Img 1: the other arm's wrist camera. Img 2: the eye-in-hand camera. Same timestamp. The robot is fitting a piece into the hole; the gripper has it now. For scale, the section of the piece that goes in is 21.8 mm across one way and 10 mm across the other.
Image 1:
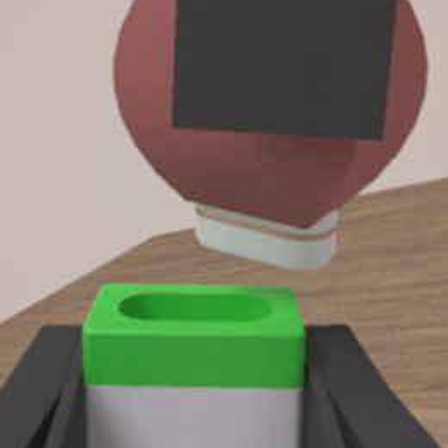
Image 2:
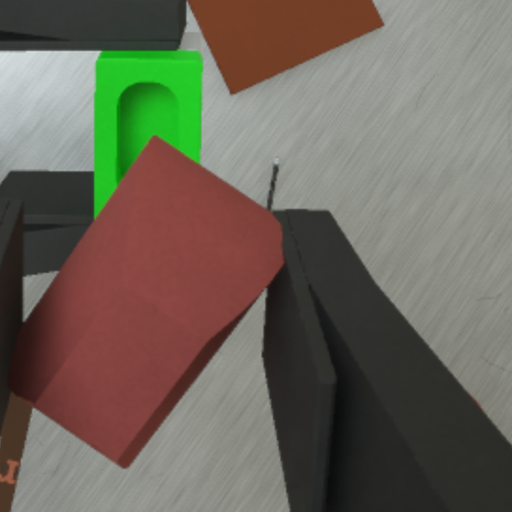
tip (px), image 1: (262, 247)
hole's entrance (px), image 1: (195, 306)
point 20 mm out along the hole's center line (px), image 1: (196, 173)
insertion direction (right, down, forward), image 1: [0.00, 0.98, 0.19]
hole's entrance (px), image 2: (147, 144)
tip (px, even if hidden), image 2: (169, 217)
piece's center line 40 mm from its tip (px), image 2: (126, 351)
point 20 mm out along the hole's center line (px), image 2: (139, 187)
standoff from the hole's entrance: 7.8 mm
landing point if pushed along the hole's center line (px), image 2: (171, 199)
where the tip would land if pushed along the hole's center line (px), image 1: (261, 297)

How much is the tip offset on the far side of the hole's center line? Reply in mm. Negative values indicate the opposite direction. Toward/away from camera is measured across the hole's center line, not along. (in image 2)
9.3

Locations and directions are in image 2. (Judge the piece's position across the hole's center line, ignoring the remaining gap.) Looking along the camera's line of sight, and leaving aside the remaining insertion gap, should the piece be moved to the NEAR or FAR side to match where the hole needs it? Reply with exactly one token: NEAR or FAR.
NEAR

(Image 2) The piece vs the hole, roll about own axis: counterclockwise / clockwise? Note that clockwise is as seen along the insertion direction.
clockwise

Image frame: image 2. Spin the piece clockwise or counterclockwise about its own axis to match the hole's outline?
counterclockwise

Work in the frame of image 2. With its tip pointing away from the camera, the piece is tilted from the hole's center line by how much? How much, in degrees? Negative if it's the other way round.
-1

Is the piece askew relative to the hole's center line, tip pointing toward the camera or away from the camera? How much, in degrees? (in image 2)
toward, 1°

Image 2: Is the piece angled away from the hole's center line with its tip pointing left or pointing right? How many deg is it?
right, 5°

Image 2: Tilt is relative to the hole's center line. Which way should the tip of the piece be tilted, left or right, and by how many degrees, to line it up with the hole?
Left, 5 degrees

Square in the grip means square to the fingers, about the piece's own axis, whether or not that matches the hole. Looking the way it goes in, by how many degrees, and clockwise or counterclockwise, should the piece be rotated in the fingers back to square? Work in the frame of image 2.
It should be rotated 31° counterclockwise back to square.

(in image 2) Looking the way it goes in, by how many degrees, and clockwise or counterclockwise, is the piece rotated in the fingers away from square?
It's rotated 31° clockwise away from square.

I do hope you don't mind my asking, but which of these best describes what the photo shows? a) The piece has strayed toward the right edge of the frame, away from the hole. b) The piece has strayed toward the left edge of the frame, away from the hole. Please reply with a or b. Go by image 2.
a

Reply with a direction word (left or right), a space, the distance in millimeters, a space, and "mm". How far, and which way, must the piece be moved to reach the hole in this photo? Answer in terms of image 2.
left 5.4 mm
